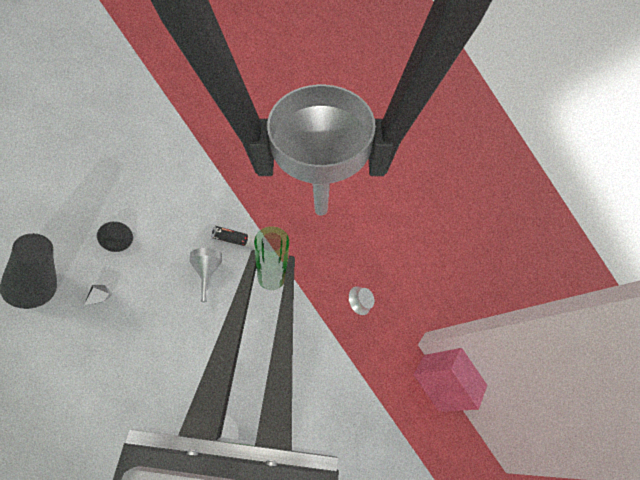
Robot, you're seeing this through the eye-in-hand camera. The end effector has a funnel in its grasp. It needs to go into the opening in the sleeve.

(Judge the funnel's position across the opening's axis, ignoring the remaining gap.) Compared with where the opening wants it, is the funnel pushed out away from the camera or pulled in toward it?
Pushed out

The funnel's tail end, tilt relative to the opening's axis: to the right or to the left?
Left

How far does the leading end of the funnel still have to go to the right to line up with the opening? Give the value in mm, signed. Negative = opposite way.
-22.2
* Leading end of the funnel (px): (321, 210)
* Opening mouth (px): (271, 241)
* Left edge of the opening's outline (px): (261, 240)
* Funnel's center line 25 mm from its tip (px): (321, 181)
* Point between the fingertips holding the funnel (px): (321, 163)
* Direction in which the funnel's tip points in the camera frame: [0.00, 0.44, 0.90]
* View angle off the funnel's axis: 30°
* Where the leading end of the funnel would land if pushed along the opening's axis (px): (320, 211)
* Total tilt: 7°
